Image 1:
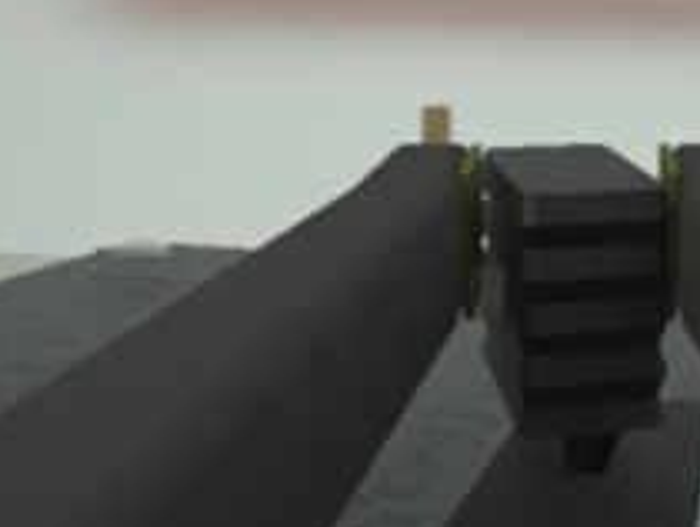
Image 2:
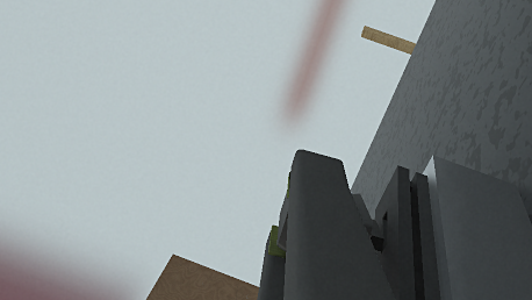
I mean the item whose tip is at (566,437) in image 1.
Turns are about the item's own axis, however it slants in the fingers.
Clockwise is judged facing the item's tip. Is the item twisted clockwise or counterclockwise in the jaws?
Clockwise

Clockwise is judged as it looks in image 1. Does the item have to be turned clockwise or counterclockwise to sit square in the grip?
Clockwise

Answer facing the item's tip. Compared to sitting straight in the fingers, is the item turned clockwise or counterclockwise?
Clockwise

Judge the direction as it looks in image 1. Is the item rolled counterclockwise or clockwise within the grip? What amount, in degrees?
14 degrees counterclockwise
